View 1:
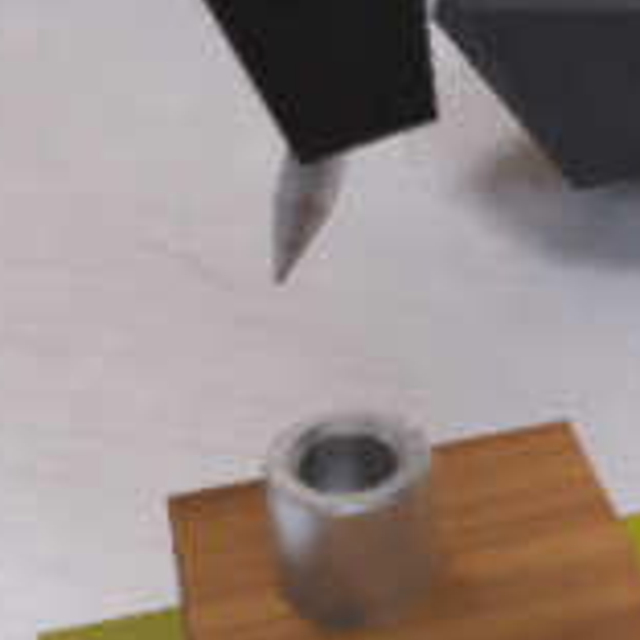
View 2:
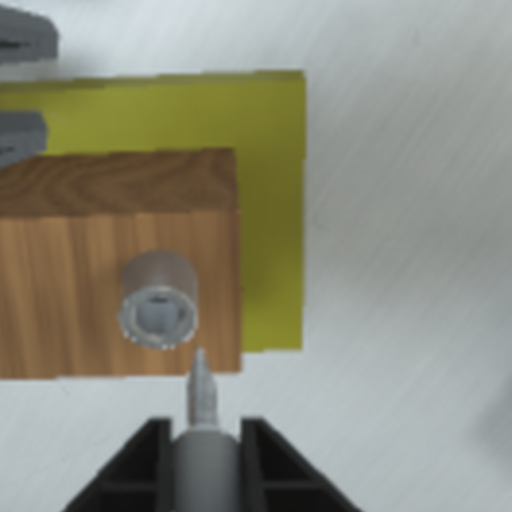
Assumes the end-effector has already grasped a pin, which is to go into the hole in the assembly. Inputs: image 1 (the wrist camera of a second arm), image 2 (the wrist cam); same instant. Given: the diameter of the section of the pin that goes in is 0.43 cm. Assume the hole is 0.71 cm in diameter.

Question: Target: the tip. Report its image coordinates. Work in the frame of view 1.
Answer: (277, 283)
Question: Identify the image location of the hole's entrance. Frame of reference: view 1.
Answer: (347, 454)
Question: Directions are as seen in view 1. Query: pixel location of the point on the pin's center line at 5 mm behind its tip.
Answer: (296, 221)
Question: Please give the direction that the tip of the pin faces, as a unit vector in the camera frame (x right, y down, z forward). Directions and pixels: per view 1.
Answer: [-0.29, 0.92, 0.25]
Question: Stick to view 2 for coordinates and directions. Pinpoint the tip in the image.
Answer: (198, 347)
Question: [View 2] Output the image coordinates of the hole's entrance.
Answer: (158, 319)
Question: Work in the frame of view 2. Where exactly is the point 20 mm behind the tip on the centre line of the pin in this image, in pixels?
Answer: (206, 477)
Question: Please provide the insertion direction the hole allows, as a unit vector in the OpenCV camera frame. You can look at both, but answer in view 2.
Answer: [0.00, -0.54, 0.84]
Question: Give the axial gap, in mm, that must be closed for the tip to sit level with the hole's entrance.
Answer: 10.9 mm
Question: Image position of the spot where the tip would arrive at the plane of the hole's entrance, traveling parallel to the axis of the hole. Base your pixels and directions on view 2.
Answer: (198, 302)
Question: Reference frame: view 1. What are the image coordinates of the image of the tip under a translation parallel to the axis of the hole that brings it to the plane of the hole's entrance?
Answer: (291, 412)
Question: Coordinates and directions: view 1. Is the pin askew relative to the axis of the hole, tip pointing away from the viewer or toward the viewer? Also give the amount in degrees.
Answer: Toward, 4 degrees
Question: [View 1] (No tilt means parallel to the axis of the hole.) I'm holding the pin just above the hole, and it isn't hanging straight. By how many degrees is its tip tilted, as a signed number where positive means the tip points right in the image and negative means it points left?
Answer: -21°
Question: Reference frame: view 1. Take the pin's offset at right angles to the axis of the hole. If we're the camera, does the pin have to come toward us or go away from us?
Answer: toward us
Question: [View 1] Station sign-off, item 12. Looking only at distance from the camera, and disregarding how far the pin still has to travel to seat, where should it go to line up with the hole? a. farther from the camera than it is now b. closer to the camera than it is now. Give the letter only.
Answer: b
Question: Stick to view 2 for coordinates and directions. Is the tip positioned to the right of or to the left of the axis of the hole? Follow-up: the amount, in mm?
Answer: Right, 6.0 mm
